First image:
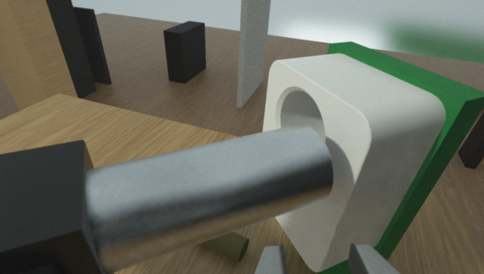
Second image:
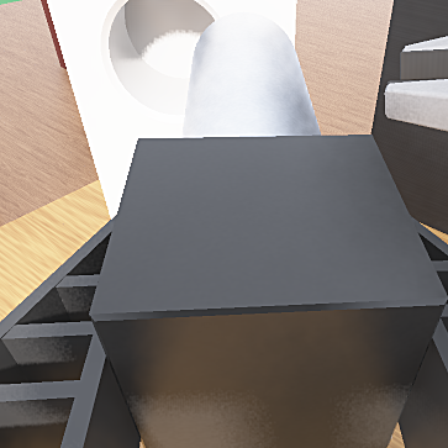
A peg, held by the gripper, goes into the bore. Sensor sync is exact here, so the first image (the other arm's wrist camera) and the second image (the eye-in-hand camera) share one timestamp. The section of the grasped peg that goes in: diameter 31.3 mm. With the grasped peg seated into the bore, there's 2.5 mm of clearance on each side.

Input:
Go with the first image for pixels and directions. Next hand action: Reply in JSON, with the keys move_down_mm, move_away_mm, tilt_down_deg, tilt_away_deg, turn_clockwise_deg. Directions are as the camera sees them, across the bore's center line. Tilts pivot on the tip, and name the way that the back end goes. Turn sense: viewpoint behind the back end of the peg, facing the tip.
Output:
{"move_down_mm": -15.3, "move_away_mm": 17.3, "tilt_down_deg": 0, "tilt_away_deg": 0, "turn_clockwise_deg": 0}
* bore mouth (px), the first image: (296, 128)
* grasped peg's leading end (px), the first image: (309, 161)
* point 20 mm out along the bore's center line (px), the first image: (259, 137)
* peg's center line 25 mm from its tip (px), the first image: (254, 177)
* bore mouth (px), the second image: (169, 60)
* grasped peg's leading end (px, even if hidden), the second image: (245, 70)
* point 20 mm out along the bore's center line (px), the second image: (163, 86)
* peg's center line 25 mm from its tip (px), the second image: (248, 106)
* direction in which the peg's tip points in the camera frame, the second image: [-0.09, -0.71, 0.70]
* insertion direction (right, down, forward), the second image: [-0.09, -0.71, 0.69]
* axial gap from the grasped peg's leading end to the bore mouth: 9.3 mm
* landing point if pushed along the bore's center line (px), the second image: (244, 59)
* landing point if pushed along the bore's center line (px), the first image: (328, 156)

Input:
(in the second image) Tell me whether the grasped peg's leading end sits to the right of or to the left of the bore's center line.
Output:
right

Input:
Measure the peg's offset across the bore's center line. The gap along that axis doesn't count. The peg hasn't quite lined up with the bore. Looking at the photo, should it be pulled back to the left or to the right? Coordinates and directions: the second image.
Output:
It should be pulled back to the left.
